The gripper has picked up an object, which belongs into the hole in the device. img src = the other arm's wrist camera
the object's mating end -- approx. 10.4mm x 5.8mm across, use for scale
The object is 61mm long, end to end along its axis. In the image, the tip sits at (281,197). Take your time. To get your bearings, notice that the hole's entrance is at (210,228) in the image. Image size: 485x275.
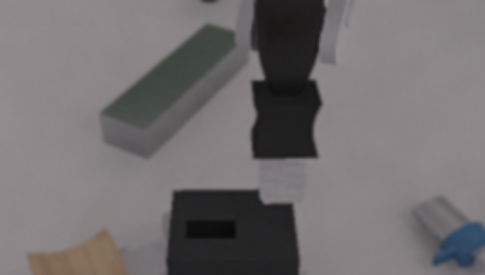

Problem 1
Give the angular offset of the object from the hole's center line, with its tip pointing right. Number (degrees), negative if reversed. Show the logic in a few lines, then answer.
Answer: Tip at (281,197)
30 mm back along its center line: (286,79)
If it were straight, that would be at (286,84)
The difference has a component of 0.4 px right
At about 4.75 px/mm, that's 0.4 / 4.75 = 0.1 mm
Its rear end leans asin(0.1 / 30) = 0° that way
=> 0
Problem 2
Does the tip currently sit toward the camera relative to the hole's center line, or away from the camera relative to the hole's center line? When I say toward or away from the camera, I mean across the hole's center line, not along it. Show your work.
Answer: Tip at (281,197), hole at (210,228)
Gap along the axis ≈ 8.1 mm
Pushed straight in, it lands at (280,224)
Its miss has a component of 4.2 px away from the camera
Scale that way ≈ 2.64 px/mm
Offset = 4.2 / 2.64 = 1.6 mm
=> away
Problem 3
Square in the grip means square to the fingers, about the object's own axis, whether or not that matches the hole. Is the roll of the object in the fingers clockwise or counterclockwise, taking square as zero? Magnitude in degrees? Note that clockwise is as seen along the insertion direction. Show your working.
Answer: Across its tip, its midline runs from (263,198) to (299,197)
Square in the fingers, that would run from (264,194) to (298,201)
So it's rolled about 23° counterclockwise
=> 23 deg counterclockwise
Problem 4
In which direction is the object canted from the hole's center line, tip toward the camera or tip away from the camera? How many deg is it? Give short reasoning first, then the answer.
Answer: Tip at (281,197)
30 mm back along its center line: (286,79)
If it were straight, that would be at (286,84)
The difference has a component of 5.5 px away from the camera
At about 2.3 px/mm, that's 5.5 / 2.3 = 2.4 mm
Its rear end leans asin(2.4 / 30) = 5° that way, so its tip points toward the camera
=> 5 deg toward
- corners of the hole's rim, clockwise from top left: (186,218), (234,218), (235,237), (185,238)
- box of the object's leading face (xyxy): [263, 192, 300, 203]
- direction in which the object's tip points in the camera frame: [0.01, 0.83, 0.56]
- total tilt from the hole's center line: 5 deg
